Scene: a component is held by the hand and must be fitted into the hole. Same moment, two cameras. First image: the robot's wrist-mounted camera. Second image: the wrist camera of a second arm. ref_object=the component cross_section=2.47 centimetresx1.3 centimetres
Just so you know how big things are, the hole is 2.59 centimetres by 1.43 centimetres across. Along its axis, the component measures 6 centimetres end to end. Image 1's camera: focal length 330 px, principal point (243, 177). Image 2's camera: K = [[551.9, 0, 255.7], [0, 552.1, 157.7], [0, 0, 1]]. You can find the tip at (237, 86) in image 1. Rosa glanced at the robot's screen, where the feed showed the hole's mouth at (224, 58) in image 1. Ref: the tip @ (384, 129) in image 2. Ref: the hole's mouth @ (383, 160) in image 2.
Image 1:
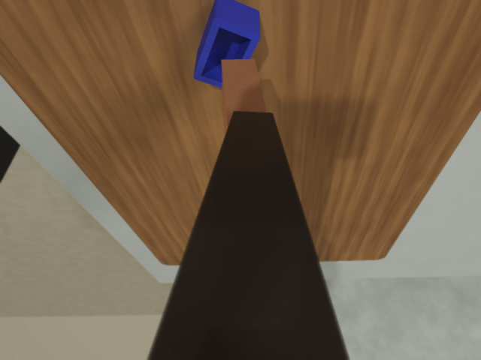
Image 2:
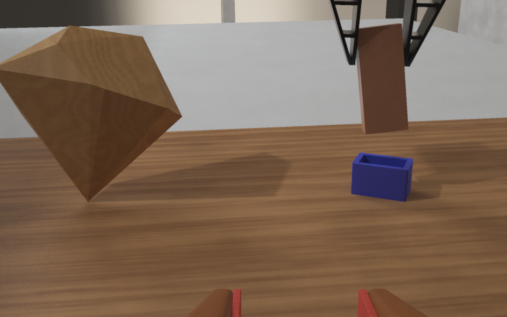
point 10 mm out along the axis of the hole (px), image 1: (223, 72)
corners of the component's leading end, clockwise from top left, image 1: (221, 59), (254, 58), (251, 110), (222, 111)
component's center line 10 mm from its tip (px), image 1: (239, 100)
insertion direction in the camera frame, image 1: [0.01, -0.82, 0.58]
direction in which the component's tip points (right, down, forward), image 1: [-0.09, -0.74, 0.66]
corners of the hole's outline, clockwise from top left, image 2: (363, 154), (407, 159), (403, 167), (358, 162)
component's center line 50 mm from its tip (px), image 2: (378, 43)
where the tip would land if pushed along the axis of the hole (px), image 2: (383, 157)
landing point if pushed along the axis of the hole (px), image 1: (238, 61)
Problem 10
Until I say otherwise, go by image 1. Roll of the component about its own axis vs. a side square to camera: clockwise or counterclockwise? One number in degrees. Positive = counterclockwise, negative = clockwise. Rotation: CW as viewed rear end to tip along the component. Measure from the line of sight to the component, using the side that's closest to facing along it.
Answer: -8
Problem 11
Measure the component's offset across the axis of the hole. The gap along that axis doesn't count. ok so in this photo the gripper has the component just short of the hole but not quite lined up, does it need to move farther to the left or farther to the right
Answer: farther to the left
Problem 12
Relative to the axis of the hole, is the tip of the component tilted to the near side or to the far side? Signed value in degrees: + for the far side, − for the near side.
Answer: +7
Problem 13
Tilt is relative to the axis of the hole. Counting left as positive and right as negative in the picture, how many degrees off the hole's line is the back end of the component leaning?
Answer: -5°
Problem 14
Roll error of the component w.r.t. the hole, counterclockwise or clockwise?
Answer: counterclockwise
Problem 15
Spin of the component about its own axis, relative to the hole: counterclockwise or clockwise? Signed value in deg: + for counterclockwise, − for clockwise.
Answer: +21
